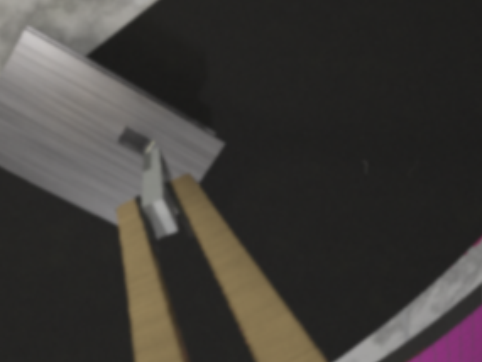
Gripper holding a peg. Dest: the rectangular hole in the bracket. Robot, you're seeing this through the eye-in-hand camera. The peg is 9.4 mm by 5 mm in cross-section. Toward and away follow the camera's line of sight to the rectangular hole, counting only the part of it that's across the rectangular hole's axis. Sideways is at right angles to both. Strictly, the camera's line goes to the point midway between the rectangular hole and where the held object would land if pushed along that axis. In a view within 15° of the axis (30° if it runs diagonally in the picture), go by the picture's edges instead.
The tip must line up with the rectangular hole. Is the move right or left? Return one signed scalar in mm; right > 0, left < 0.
-3.0

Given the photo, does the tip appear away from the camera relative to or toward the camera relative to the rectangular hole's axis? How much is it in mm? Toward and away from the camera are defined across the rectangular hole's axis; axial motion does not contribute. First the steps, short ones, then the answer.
Tip at (157, 164), rectangular hole at (135, 141)
Gap along the axis ≈ 11.5 mm
Pushed straight in, it lands at (150, 149)
Its miss has a component of 13.7 px away from the camera
Scale that way ≈ 2.99 px/mm
Offset = 13.7 / 2.99 = 4.6 mm
Answer: Away, 4.6 mm

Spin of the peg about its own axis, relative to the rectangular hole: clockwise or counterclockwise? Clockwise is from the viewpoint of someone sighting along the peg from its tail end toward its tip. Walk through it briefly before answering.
Across its tip, its midline runs from (149, 167) to (165, 160)
Matched to the rectangular hole, that would run from (152, 170) to (162, 157)
So it's rolled about 33° clockwise
Answer: Clockwise

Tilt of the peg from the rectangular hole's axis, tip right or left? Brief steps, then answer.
Tip at (157, 164)
30 mm back along its center line: (160, 218)
If it were straight, that would be at (181, 214)
The difference has a component of 21.1 px left
At about 4.34 px/mm, that's 21.1 / 4.34 = 4.9 mm
Its tail end leans asin(4.9 / 30) = 9° that way, so its tip points right
Answer: Right
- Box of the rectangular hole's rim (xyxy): [117, 127, 153, 155]
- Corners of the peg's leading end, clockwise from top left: (142, 153), (158, 147), (171, 174), (155, 180)
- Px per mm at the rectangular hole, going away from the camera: 3.0
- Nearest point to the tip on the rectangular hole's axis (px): (141, 155)
